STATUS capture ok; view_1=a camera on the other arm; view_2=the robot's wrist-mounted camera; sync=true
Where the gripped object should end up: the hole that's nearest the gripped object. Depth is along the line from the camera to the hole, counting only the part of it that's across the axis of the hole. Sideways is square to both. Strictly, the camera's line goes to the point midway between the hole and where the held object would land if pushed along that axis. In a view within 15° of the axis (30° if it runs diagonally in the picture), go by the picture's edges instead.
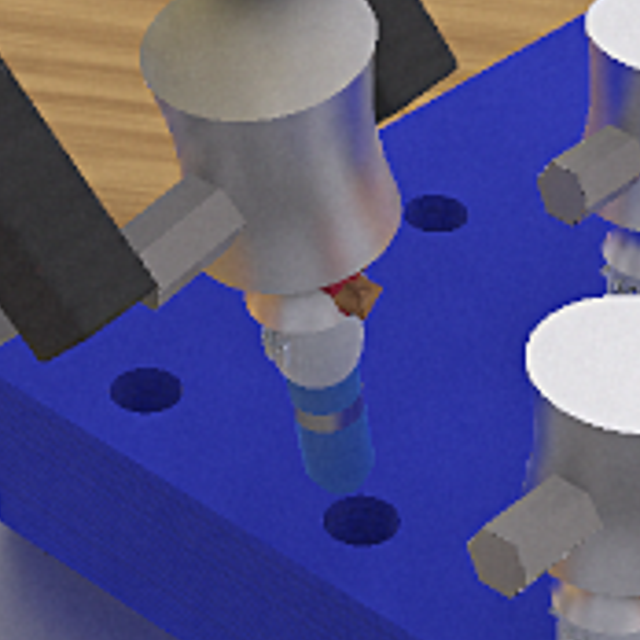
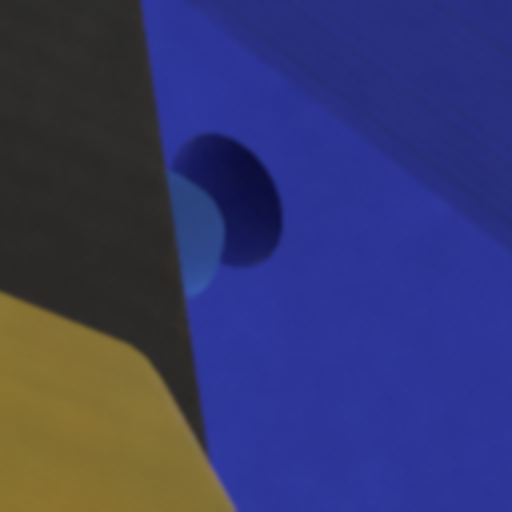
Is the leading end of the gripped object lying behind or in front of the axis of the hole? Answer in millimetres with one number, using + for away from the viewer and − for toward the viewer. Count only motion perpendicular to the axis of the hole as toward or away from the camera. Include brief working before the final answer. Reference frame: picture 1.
Picture 1: tip at (342, 476), hole at (361, 520)
Picture 2: tip at (186, 227), hole at (225, 200)
Let g be the gap along the axis, d the offset away from picture 1's camera, and s the offset to the right in picture 1
s ≈ -2.4 mm
In picture 1 it looks 5.1 mm out along the axis: 0.77 g + 0.64 d = 5.1
In picture 2 it looks 0.3 mm across the axis (down is positive): 0.95 d - 0.33 s = 0.3
Solving: g = 7.1 mm, d = -0.5 mm
Answer: -0.5
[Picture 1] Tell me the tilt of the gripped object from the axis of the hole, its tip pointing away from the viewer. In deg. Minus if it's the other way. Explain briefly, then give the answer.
If it were straight, the gripped object would be seen about 51° from end-on
It's seen about 44° from end-on
Its rear end leans 51 - 44 = 7° toward the viewer, so its tip points away from the viewer
Answer: +7
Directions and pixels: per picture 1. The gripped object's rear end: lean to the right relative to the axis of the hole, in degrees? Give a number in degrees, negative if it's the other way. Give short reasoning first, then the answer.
Tip at (342, 476)
50 mm back along its center line: (274, 127)
If it were straight, that would be at (344, 86)
The difference has a component of 68.5 px to the left
At about 9.93 px/mm, that's 68.5 / 9.93 = 6.9 mm
Its rear end leans asin(6.9 / 50) = 8° that way, so its tip points to the right
Answer: -8
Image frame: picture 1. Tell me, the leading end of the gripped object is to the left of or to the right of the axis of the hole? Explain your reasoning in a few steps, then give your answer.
Tip at (342, 476), hole at (361, 520)
Gap along the axis ≈ 7.1 mm
Pushed straight in, it lands at (342, 522)
Its miss has a component of 19.4 px to the left
Scale that way ≈ 8.2 px/mm
Offset = 19.4 / 8.2 = 2.4 mm
Answer: left
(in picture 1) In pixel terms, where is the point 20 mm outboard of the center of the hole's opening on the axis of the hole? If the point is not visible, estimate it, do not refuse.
(363, 385)
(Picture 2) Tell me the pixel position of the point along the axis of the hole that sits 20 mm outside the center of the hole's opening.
(30, 306)
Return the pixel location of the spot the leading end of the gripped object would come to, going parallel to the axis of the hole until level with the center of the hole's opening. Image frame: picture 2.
(250, 192)
